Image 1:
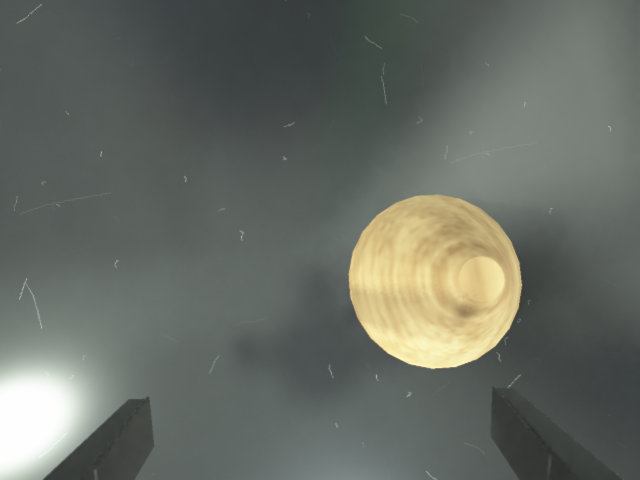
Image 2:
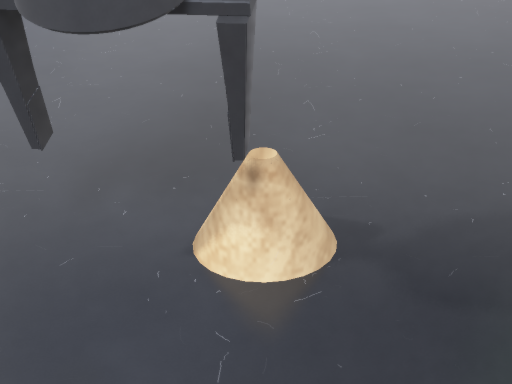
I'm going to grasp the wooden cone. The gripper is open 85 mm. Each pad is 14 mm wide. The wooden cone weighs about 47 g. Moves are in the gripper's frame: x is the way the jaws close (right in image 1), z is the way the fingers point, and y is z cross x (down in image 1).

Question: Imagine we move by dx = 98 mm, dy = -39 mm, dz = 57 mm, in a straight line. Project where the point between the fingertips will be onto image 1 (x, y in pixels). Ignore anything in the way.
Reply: [578, 223]

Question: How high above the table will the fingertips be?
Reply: 19 mm

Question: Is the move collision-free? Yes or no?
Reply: No

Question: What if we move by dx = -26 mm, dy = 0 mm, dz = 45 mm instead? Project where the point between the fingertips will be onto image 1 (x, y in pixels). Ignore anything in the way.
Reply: [248, 345]

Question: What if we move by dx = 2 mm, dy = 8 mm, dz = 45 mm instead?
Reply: [326, 364]

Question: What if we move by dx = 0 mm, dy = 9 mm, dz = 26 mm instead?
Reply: [321, 395]

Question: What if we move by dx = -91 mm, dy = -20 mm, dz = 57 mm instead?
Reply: [77, 288]

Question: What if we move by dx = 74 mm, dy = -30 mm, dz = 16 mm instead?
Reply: [584, 276]

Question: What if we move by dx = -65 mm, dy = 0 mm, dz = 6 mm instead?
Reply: [74, 410]

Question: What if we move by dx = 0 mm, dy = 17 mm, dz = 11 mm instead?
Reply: [322, 448]
